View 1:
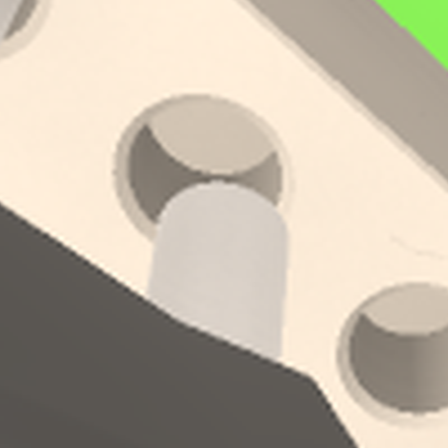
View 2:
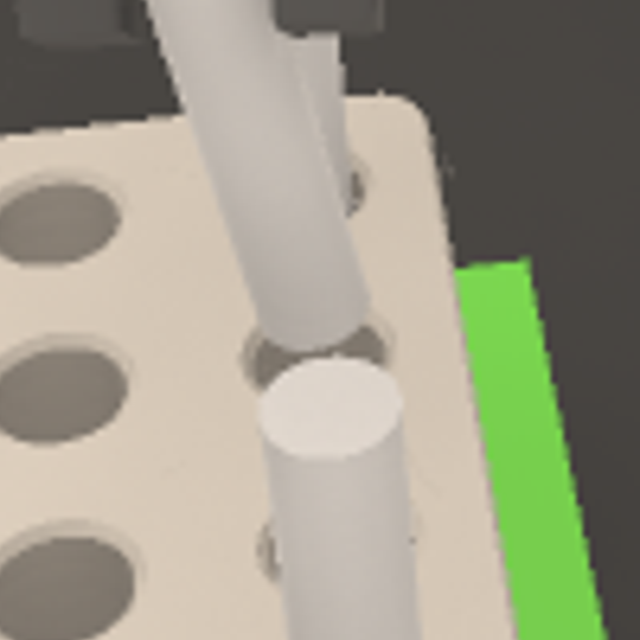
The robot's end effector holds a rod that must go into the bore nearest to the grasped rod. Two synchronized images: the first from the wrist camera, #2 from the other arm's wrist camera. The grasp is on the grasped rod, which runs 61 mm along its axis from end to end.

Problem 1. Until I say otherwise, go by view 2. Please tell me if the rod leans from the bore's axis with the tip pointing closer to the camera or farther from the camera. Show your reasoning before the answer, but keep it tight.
Tip at (314, 307)
30 mm back along its center line: (242, 89)
If it were straight, that would be at (287, 61)
The difference has a component of 19.3 px closer to the camera
At about 6.91 px/mm, that's 19.3 / 6.91 = 2.8 mm
Its back end leans asin(2.8 / 30) = 5° that way, so its tip points farther from the camera
Answer: Farther
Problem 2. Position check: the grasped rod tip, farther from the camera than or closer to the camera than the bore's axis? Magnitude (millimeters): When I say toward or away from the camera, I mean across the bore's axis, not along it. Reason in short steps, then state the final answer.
View 2: tip at (314, 307), bore at (319, 352)
View 1: tip at (224, 238), bore at (205, 180)
Let g be the gap along the axis, d the offset away from view 2's camera, and s the offset to the right in view 2
s ≈ 0.0 mm
In view 2 it looks 4.4 mm out along the axis: 0.72 g + 0.69 d = 4.4
In view 1 it looks 2.3 mm across the axis (right is positive): -0.85 d + 0.52 s = 2.3
Solving: g = 8.7 mm, d = -2.7 mm
Answer: Closer, 2.7 mm
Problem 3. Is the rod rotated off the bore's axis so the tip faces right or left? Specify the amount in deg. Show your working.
Tip at (314, 307)
30 mm back along its center line: (242, 89)
If it were straight, that would be at (287, 61)
The difference has a component of 47.6 px left
At about 11.38 px/mm, that's 47.6 / 11.38 = 4.2 mm
Its back end leans asin(4.2 / 30) = 8° that way, so its tip points right
Answer: Right, 8°
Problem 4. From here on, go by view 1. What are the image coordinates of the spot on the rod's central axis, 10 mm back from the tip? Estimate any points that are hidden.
(215, 305)
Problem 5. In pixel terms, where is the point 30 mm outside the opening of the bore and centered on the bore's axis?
(181, 328)
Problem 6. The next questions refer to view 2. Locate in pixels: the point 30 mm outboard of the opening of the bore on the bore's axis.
(294, 117)
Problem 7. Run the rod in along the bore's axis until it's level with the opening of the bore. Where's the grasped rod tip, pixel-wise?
(321, 371)
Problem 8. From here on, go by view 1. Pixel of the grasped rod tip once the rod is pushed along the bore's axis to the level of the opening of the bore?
(228, 200)
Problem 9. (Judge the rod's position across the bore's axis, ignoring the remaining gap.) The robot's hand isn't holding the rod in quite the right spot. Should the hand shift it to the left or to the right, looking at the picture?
It should shift it to the left.
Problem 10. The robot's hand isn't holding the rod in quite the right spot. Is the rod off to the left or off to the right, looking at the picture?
It's off to the right.
